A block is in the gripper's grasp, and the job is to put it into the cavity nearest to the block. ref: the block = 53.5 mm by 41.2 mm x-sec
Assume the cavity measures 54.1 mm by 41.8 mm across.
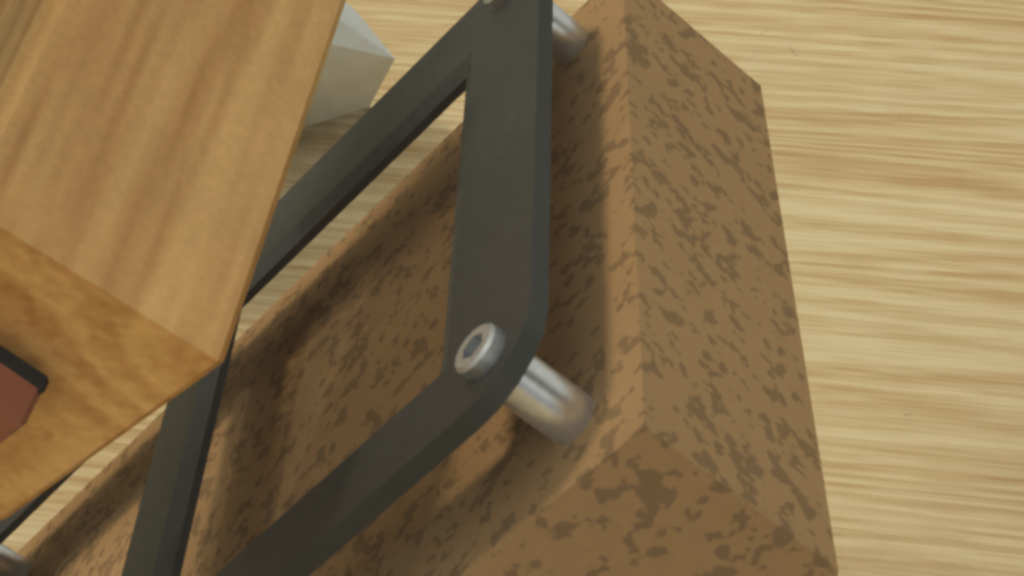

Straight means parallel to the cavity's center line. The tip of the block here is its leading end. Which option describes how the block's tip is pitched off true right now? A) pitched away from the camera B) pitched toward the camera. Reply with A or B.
A
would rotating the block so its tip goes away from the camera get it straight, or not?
no
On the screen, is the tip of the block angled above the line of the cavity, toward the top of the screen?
Yes
